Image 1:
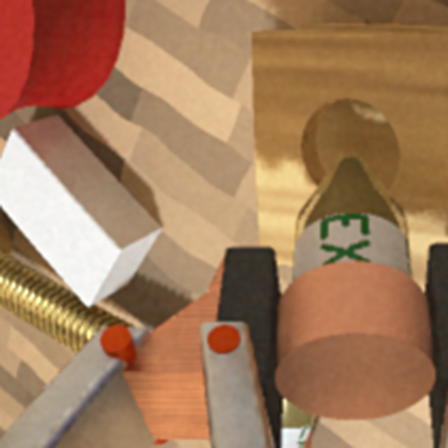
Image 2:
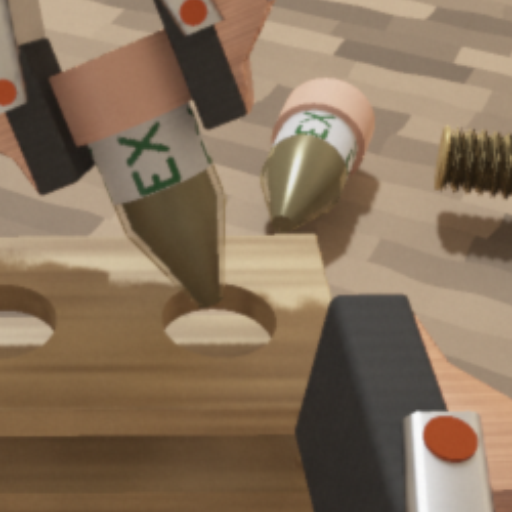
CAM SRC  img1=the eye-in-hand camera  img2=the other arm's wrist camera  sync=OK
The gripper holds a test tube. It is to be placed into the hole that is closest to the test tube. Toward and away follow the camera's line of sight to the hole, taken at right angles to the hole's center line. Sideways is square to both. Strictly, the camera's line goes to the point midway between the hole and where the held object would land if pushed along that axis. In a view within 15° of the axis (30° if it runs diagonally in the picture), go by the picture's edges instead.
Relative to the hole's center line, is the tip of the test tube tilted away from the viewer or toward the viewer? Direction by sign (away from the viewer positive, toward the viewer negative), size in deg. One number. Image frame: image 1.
7
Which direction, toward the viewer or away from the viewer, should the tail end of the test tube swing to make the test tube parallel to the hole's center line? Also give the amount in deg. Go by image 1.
7 degrees away
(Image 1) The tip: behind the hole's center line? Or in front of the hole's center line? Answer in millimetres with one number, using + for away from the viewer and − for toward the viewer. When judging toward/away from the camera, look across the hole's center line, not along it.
-0.6
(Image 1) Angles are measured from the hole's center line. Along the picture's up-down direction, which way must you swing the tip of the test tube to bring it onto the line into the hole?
Downward
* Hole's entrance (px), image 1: [349, 152]
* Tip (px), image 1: [350, 162]
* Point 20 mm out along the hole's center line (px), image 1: [300, 178]
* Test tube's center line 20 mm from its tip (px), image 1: [351, 239]
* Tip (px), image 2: [210, 302]
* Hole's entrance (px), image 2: [218, 319]
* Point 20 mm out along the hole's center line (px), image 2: [225, 229]
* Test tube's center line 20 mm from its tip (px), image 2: [169, 201]
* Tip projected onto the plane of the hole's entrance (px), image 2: [210, 314]
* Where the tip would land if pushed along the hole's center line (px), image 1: [356, 159]
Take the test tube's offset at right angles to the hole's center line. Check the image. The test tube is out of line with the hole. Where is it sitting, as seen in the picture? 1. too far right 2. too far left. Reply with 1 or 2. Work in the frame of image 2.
2
